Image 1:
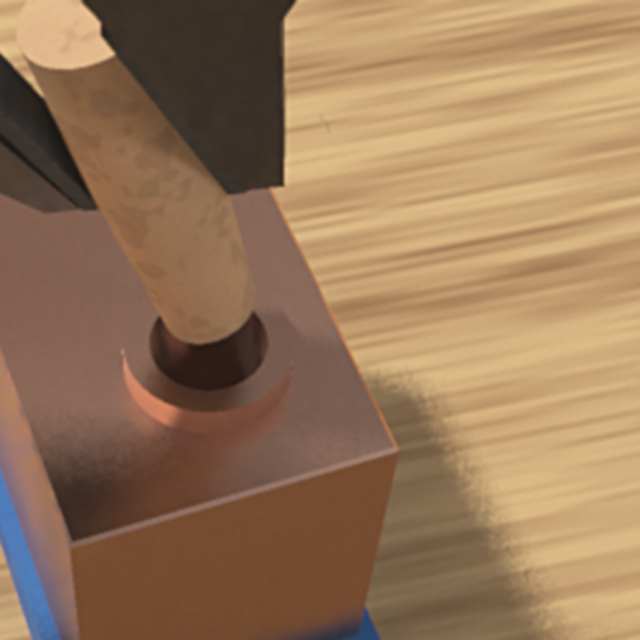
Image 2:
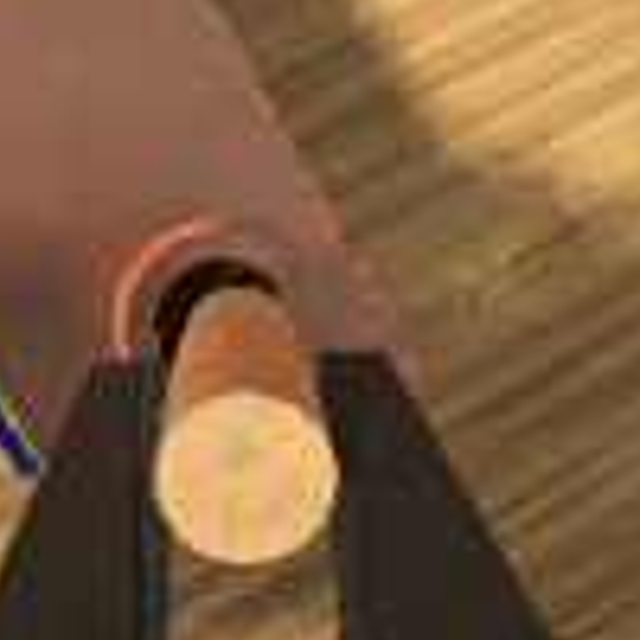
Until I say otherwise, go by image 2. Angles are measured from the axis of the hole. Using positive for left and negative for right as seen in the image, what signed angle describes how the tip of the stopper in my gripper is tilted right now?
-16.6°
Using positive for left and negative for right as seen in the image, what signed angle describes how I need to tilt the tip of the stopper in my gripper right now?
16.6°
